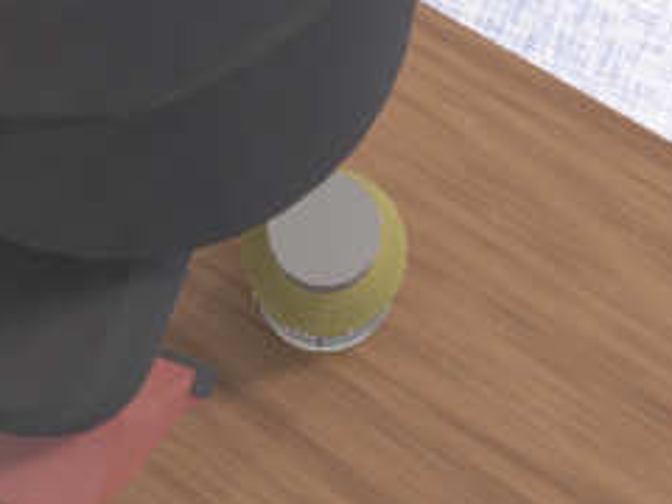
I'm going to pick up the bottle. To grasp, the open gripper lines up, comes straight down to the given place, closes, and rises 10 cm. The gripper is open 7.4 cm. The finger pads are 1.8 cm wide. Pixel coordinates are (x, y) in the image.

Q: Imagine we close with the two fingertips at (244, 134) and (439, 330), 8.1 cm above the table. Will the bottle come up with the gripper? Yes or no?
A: Yes
